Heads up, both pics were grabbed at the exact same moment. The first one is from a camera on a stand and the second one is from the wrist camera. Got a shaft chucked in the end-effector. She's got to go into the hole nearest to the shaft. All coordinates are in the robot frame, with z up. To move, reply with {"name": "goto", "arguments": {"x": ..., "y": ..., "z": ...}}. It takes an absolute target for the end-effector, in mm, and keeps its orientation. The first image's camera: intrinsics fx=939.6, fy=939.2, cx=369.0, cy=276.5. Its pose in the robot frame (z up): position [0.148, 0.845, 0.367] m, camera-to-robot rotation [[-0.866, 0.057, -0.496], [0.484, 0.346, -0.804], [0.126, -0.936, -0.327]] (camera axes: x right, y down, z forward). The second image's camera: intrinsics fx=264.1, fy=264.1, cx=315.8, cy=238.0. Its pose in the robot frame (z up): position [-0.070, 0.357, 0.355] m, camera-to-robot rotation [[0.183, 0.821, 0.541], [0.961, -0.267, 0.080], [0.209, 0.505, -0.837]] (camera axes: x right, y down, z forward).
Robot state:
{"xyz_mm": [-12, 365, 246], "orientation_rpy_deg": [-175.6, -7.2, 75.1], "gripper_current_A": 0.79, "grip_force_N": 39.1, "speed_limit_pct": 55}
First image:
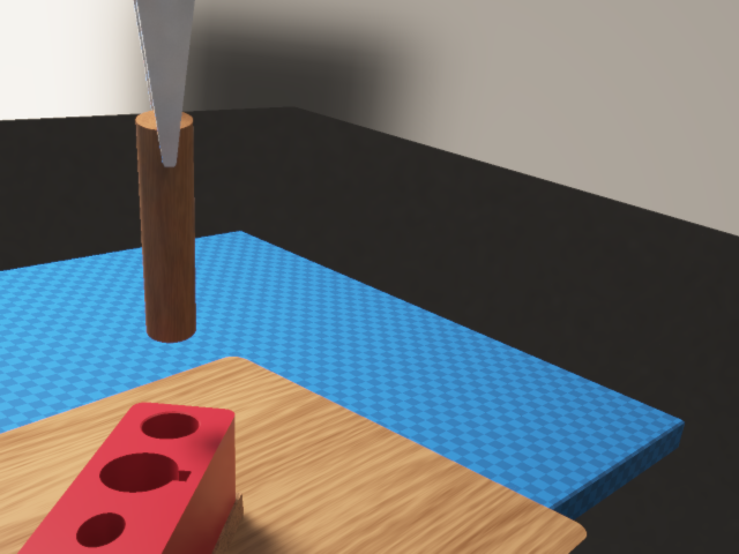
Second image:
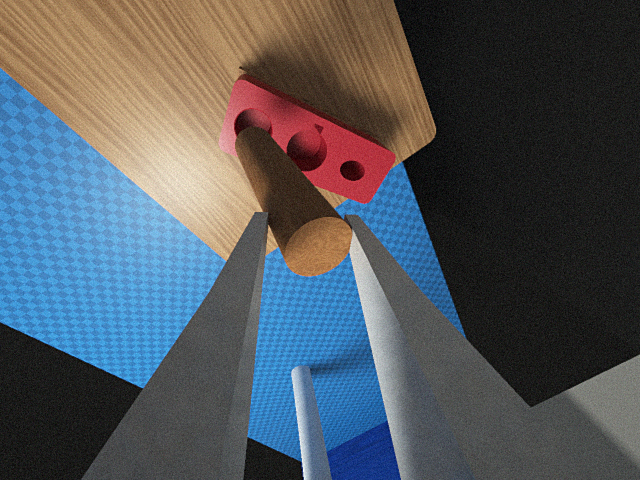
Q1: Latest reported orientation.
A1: [-175.6, -7.2, 75.1]

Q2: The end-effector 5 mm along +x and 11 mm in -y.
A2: {"name": "goto", "arguments": {"x": -7, "y": 354, "z": 246}}
